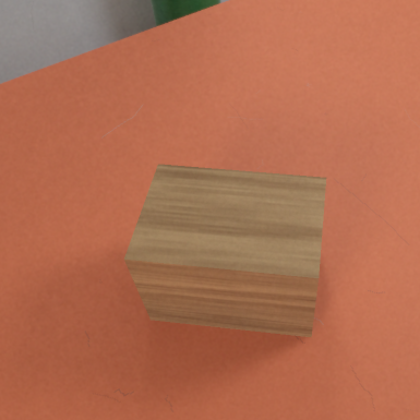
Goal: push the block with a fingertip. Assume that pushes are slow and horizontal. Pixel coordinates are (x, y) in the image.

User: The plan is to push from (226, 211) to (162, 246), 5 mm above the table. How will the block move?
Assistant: It slides, and turns counterclockwise by about 25° (seen from above).

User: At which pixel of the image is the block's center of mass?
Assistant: (235, 251)
